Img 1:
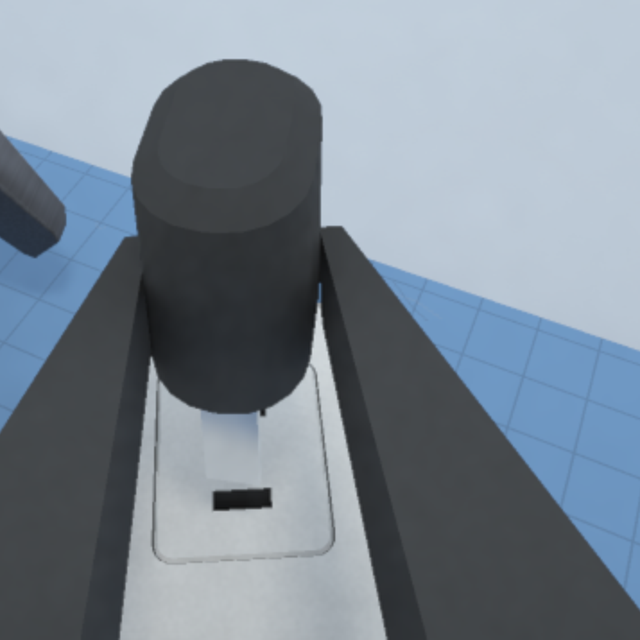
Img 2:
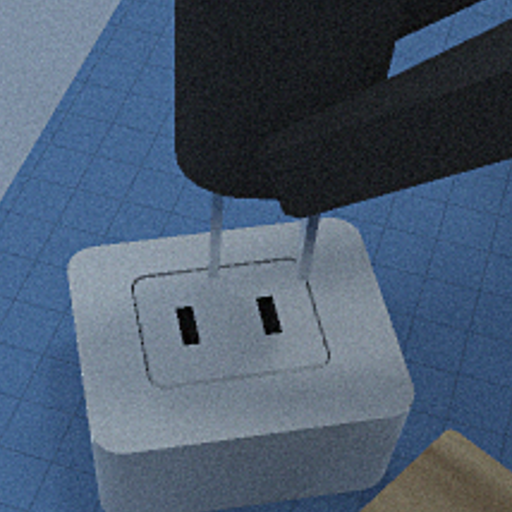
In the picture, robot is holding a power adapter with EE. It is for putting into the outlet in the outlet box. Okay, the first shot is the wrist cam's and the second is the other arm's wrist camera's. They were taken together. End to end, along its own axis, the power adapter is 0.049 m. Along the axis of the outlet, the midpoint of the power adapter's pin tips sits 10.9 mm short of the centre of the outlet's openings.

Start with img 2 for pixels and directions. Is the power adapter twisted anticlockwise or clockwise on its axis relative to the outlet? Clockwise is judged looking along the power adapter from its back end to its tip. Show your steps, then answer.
Across its tip, its midline runs from (208, 263) to (307, 266)
Matched to the outlet, that would run from (209, 271) to (305, 258)
So it's rolled about 12° clockwise
Final answer: clockwise

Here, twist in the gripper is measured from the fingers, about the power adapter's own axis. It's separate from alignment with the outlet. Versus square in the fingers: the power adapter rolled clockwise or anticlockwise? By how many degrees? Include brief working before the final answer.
Across its tip, its midline runs from (208, 263) to (307, 266)
Square in the fingers, that would run from (209, 271) to (305, 258)
So it's rolled about 12° clockwise
Final answer: clockwise, 12 degrees

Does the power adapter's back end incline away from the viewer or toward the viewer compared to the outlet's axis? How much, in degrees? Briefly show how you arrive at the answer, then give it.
If it were straight, the power adapter would be seen about 43° from end-on
It's seen about 43° from end-on
Its back end leans 43 - 43 = 0°
Final answer: 0 degrees

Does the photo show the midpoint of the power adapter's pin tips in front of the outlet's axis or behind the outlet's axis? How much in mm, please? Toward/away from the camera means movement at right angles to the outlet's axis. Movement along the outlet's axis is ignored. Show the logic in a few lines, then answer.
Img 2: tip at (257, 265), outlet at (228, 320)
Img 1: tip at (242, 428), outlet at (240, 452)
Let g be the gap along the axis, d the offset away from img 2's camera, and s the offset to the right in img 2
s ≈ 3.5 mm
In img 2 it looks 8.1 mm out along the axis: 0.64 g + 0.77 d - 0.01 s = 8.1
In img 1 it looks 0.5 mm across the axis (right is positive): 0.96 d - 0.27 s = 0.5
Solving: g = 10.9 mm, d = 1.5 mm
Final answer: behind, 1.5 mm

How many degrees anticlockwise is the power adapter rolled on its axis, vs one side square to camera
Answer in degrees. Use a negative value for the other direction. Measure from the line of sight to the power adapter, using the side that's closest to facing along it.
5

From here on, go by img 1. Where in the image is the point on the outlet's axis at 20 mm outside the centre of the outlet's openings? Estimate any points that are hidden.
(235, 354)

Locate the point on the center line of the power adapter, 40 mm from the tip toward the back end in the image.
(232, 189)

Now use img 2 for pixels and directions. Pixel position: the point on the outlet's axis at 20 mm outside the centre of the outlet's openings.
(236, 223)

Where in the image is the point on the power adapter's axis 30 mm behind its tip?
(278, 82)

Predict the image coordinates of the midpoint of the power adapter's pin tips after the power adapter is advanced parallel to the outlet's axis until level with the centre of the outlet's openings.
(252, 314)

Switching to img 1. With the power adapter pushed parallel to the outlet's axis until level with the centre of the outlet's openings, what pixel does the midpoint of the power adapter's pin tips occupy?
(245, 479)
